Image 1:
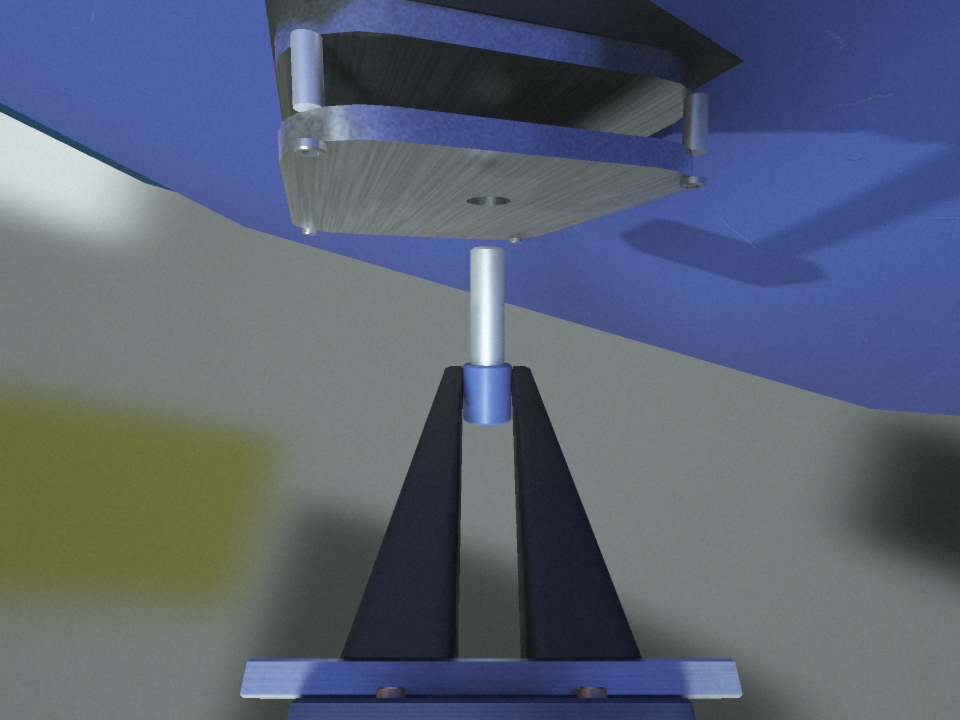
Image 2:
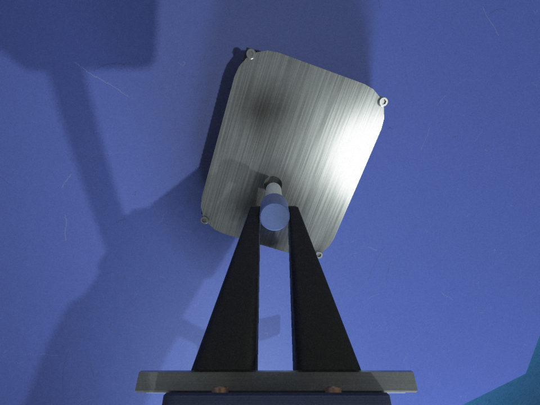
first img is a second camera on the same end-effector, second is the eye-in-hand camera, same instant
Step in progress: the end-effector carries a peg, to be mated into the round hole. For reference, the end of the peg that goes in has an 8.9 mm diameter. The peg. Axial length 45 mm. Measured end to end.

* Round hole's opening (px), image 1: (488, 201)
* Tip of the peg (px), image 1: (487, 248)
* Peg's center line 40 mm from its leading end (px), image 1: (487, 400)
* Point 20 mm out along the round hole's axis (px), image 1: (488, 279)
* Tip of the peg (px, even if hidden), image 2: (273, 189)
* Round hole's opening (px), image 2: (272, 185)
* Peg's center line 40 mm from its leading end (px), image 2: (274, 212)
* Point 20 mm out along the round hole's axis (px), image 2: (273, 193)
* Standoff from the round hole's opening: 11.8 mm
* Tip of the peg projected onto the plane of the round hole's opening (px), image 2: (273, 184)
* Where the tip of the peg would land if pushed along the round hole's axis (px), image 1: (487, 201)
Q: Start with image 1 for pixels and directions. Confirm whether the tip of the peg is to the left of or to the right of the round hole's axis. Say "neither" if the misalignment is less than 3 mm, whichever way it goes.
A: neither
